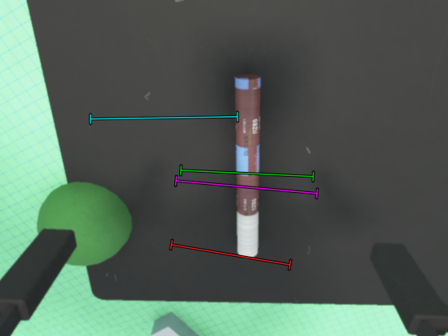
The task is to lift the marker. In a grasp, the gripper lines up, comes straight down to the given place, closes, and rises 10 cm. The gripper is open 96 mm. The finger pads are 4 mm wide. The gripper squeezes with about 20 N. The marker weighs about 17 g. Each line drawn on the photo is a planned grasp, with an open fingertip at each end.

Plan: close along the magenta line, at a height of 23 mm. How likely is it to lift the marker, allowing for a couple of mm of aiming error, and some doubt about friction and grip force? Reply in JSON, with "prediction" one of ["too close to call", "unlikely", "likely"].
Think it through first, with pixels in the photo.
Open fingertips: (176, 180) and (316, 193)
Way in: clear.
Between the pads: nothing. They close 7 mm short of it.
Answer: {"prediction": "unlikely"}
